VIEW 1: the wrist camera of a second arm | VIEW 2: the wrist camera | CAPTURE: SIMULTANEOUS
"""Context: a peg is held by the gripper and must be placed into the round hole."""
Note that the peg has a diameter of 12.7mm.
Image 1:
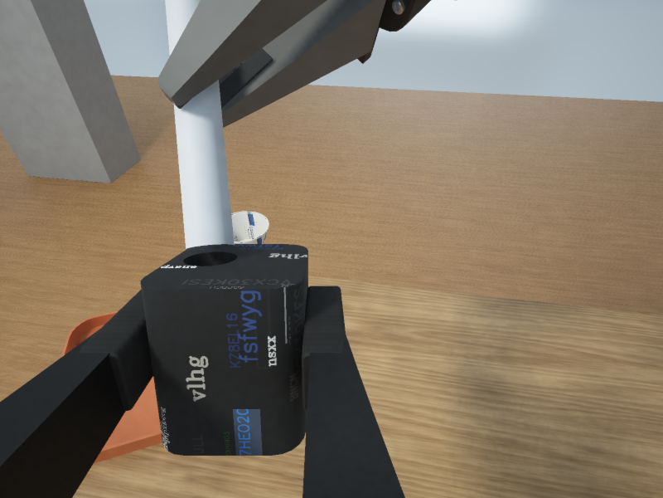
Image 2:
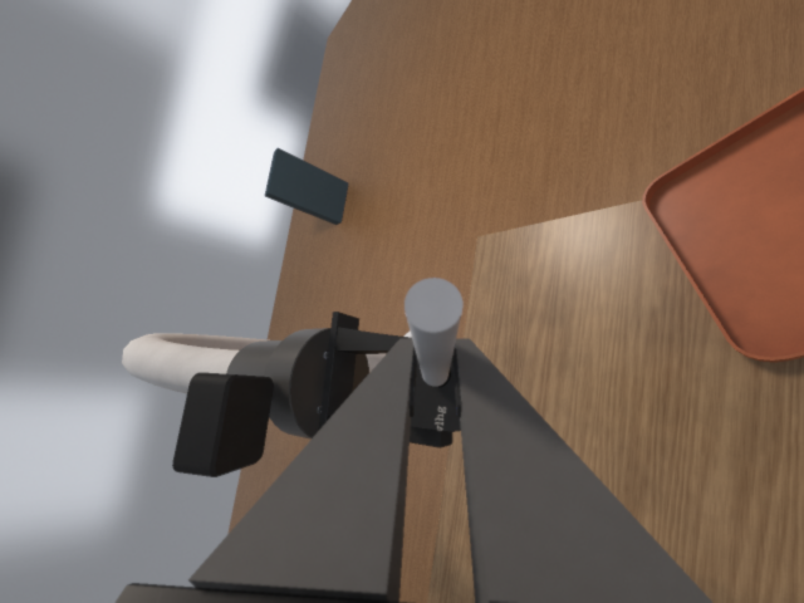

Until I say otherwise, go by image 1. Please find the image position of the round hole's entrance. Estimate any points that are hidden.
(210, 258)
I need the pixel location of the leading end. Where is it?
(210, 247)
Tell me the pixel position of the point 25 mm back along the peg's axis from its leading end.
(202, 159)
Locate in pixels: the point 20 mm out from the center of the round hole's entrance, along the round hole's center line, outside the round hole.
(204, 185)
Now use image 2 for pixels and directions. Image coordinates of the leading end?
(435, 373)
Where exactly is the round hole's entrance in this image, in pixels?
(437, 373)
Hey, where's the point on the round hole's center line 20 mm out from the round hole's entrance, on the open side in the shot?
(422, 370)
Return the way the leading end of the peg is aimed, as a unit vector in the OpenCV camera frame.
[0.09, 0.34, 0.94]
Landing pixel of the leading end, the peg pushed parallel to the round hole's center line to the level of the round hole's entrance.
(437, 373)
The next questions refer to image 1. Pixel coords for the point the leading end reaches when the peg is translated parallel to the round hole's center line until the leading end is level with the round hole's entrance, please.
(211, 258)
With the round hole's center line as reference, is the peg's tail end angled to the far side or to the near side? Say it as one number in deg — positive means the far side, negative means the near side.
20
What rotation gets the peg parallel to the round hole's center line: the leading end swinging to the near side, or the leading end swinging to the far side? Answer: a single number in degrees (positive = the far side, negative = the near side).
20
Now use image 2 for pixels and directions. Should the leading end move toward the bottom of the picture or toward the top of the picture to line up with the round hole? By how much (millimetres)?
0.2 mm up
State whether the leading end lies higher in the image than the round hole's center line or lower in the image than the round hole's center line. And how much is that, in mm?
0.2 mm lower
